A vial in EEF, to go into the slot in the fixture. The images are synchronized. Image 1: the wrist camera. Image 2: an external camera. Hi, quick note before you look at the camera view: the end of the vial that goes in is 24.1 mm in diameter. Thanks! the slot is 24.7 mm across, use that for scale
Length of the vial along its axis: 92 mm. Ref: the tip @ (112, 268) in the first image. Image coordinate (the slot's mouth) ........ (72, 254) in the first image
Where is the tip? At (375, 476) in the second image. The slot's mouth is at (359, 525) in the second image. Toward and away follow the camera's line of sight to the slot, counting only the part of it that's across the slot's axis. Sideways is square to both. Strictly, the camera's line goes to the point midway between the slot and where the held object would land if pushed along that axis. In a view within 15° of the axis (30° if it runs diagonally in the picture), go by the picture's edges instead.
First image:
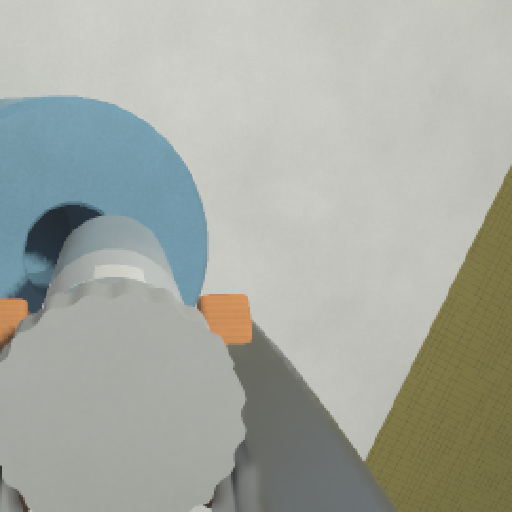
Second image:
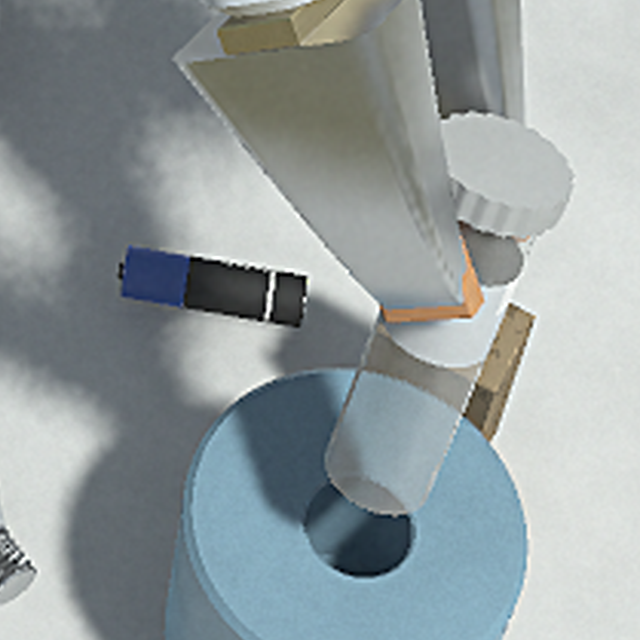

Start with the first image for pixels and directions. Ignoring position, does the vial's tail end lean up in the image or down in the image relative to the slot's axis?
down

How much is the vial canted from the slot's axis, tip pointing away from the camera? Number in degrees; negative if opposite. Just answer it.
17
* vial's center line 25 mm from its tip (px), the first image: (112, 293)
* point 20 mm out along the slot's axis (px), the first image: (99, 268)
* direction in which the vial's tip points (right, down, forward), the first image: [-0.01, -0.27, 0.96]
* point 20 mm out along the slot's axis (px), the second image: (370, 484)
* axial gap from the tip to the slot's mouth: 26 mm
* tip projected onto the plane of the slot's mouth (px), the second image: (360, 530)
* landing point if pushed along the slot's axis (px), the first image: (75, 250)
